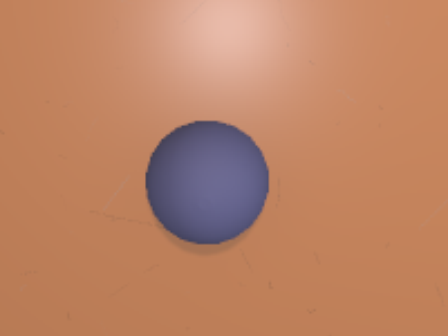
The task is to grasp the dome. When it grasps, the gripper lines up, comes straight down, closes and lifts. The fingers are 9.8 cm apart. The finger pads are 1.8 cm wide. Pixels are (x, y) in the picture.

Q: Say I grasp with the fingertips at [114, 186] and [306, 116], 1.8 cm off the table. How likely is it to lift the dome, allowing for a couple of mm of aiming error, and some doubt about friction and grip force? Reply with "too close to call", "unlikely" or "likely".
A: unlikely
